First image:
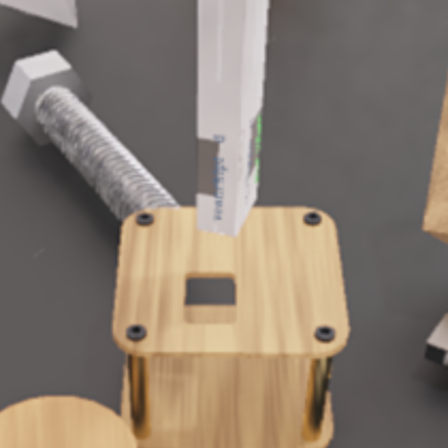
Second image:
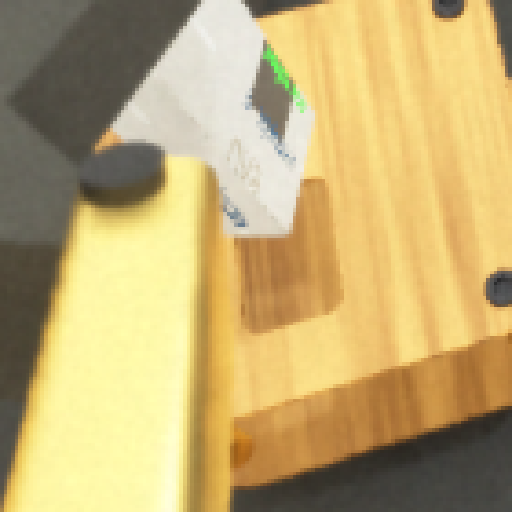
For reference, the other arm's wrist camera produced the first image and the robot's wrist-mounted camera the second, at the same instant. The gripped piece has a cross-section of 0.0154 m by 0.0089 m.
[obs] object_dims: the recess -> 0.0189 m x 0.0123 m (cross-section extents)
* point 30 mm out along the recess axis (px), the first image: (212, 189)
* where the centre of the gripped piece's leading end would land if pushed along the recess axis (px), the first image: (224, 292)
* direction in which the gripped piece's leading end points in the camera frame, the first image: [0.04, 0.67, 0.74]

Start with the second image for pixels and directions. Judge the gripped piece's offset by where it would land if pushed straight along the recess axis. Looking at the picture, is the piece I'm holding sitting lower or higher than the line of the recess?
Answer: higher

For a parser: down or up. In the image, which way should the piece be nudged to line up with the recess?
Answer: down
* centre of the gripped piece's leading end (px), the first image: (226, 213)
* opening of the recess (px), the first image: (210, 297)
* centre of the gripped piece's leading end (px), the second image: (264, 173)
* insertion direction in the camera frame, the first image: [0.04, 0.67, 0.74]

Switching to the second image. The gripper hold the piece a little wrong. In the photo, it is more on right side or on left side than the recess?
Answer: Right side

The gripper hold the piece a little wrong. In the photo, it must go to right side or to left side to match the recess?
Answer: Left side

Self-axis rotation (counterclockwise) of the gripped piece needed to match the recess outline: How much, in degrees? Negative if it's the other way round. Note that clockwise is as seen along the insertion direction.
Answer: 18.0

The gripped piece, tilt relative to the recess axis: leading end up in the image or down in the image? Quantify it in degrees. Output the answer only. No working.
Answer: 0.0°
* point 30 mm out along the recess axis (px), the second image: (218, 173)
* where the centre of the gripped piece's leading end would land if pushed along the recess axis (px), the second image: (311, 232)
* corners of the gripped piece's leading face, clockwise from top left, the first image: (218, 190), (256, 197), (235, 238), (196, 230)
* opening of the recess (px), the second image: (287, 253)
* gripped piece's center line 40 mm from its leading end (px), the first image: (232, 39)
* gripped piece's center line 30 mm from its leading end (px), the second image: (186, 72)
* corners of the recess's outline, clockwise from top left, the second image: (230, 200), (326, 173), (345, 308), (244, 339)
